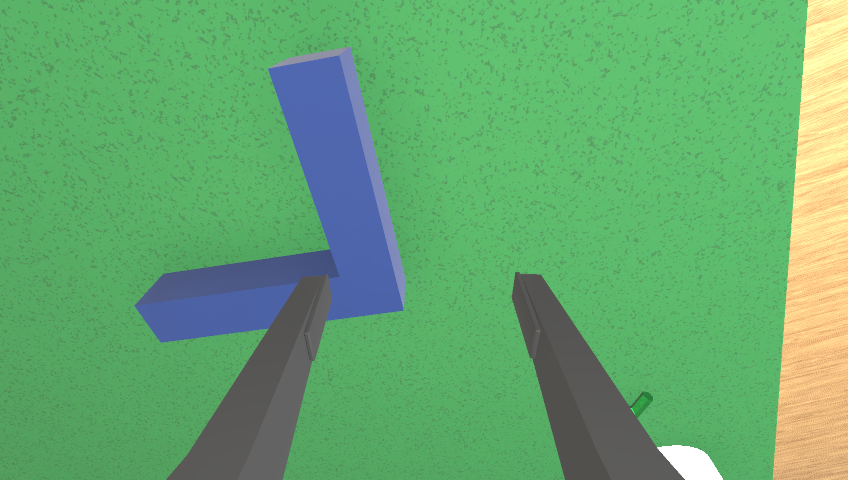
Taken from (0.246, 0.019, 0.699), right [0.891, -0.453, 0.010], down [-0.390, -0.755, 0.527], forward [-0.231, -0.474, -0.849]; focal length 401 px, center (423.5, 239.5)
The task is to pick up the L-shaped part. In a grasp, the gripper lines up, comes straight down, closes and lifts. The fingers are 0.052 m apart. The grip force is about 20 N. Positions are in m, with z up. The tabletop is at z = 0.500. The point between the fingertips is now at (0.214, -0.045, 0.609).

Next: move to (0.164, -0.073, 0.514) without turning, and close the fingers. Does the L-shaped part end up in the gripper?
Yes

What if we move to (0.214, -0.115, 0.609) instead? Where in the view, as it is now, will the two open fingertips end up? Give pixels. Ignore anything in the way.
(438, 421) and (579, 419)

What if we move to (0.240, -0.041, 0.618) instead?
(404, 260) and (614, 258)

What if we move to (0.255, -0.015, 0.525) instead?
(412, 68) and (540, 67)

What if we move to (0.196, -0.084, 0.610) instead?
(350, 387) and (502, 385)
